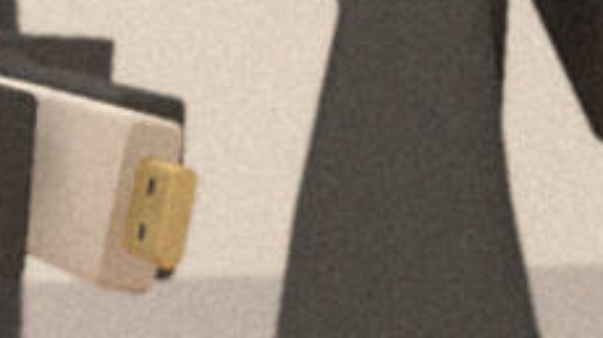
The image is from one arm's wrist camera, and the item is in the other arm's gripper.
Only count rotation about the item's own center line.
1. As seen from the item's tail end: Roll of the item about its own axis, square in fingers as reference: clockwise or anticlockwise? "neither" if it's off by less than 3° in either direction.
Anticlockwise
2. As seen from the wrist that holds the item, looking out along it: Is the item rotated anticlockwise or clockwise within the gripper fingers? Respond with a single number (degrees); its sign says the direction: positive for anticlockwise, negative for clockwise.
9
